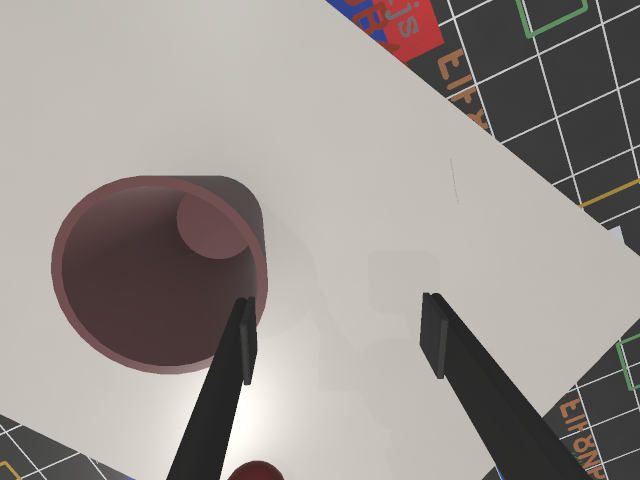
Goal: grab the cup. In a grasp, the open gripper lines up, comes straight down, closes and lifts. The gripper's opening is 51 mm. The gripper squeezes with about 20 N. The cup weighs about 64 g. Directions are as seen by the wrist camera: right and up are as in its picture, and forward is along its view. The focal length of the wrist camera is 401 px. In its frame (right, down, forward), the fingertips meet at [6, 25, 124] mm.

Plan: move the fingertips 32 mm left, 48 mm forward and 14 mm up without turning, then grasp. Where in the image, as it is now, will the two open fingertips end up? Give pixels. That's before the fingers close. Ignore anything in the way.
[198, 266] and [317, 264]

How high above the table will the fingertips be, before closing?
65 mm

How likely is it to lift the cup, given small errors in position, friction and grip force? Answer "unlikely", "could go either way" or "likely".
likely
